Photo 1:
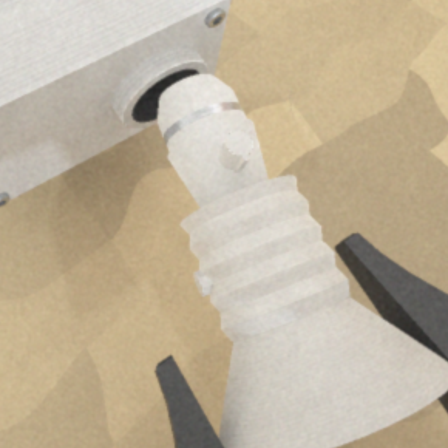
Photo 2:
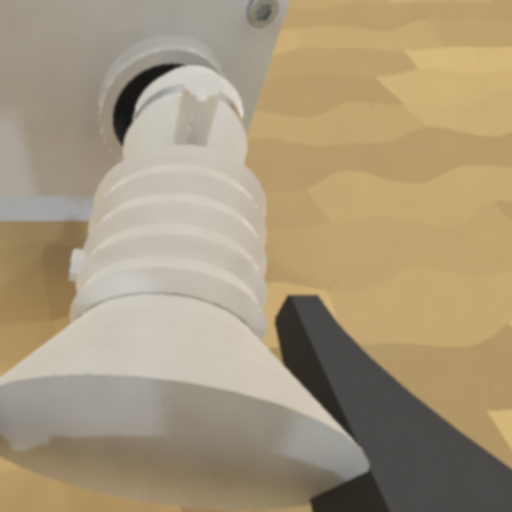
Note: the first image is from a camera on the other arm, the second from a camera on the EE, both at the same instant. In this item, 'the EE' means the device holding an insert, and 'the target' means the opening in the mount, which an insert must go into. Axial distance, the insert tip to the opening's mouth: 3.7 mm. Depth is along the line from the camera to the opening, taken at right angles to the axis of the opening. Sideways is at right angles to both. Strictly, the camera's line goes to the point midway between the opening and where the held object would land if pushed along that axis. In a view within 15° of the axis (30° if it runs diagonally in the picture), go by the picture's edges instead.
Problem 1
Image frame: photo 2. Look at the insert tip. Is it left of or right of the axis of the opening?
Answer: Right

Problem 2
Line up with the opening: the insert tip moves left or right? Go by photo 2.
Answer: Left

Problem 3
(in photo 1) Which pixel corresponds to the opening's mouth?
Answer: [166, 96]

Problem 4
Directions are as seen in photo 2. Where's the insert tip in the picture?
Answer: [188, 103]

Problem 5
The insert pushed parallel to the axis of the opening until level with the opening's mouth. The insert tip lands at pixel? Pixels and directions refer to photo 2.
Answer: [186, 95]

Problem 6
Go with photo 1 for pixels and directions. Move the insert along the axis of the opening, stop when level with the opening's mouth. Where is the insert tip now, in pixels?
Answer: [180, 80]

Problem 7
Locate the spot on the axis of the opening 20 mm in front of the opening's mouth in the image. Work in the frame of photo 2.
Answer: [172, 167]

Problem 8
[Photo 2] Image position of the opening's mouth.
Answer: [163, 116]

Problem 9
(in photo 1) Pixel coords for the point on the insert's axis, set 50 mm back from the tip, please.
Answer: [263, 258]

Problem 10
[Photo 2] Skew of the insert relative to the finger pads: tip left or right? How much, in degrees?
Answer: Right, 10°

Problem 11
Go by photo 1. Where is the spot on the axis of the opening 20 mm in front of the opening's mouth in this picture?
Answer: [203, 148]

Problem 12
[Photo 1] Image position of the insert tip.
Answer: [187, 90]

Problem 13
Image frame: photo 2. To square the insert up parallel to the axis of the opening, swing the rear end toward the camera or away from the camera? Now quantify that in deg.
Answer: Toward, 2°

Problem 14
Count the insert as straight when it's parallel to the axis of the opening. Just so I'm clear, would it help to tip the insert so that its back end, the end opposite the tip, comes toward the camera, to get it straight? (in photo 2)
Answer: Yes

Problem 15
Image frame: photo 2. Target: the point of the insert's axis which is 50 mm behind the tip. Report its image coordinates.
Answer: [169, 277]

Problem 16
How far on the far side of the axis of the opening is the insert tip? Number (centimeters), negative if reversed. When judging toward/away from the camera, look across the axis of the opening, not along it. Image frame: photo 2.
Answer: -0.3

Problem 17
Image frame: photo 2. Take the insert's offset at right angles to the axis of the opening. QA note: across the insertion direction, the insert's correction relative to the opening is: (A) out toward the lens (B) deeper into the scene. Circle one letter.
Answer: B

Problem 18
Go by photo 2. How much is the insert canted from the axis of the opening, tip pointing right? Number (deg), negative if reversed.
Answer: 12
